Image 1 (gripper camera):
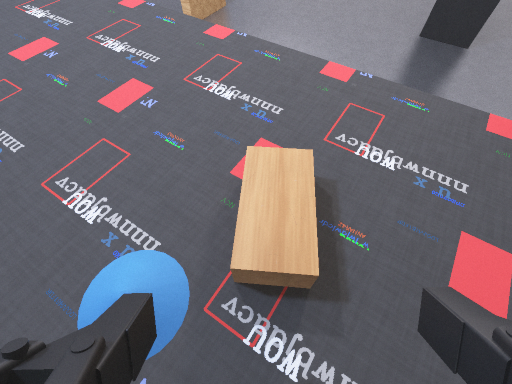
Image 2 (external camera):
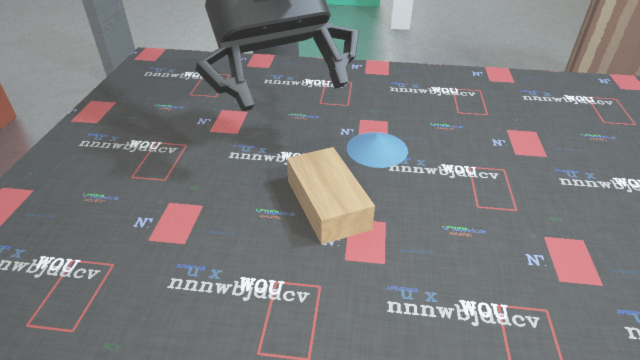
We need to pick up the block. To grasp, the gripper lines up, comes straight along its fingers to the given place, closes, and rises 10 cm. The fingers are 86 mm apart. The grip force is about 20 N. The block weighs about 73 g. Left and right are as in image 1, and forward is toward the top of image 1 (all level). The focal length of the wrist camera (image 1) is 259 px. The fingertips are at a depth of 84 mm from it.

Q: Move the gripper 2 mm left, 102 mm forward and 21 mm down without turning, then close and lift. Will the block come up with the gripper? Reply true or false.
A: false

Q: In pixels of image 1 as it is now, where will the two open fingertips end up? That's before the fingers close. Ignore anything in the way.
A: (199, 136) and (340, 133)

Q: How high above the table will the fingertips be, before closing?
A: 55 mm

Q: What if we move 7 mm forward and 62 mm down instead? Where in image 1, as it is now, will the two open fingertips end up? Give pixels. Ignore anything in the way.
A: (195, 319) and (355, 315)

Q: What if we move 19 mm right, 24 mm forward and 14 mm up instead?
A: (214, 229) and (475, 223)
